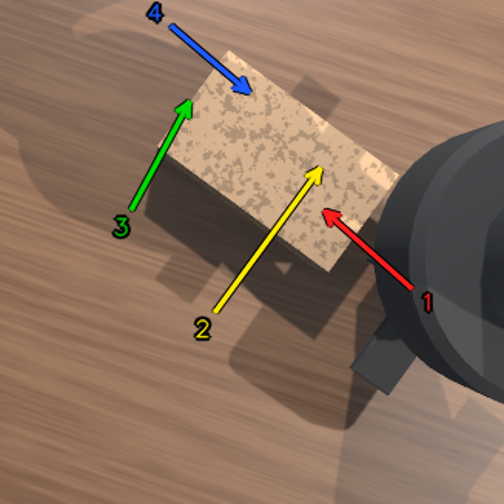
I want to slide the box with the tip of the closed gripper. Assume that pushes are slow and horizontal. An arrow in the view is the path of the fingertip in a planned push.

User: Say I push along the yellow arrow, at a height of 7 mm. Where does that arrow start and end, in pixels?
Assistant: From [215, 311] to [319, 169]

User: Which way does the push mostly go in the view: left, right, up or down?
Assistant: up

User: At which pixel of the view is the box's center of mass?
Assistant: [273, 163]

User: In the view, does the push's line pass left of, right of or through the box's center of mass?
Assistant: Right of it

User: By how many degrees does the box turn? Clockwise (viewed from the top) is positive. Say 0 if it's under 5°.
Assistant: -40
